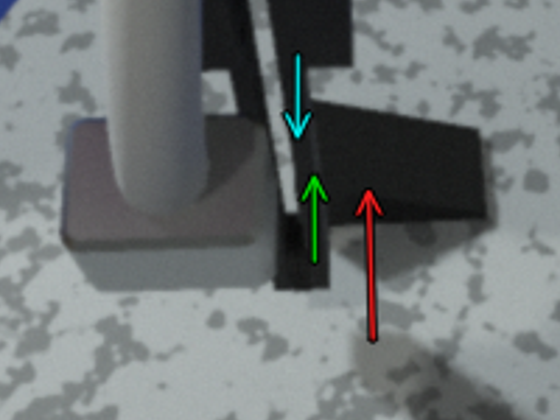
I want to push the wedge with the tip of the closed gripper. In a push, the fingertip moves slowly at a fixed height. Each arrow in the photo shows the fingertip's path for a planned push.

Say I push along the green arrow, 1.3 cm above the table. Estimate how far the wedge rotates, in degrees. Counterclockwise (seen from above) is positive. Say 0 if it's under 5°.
-20
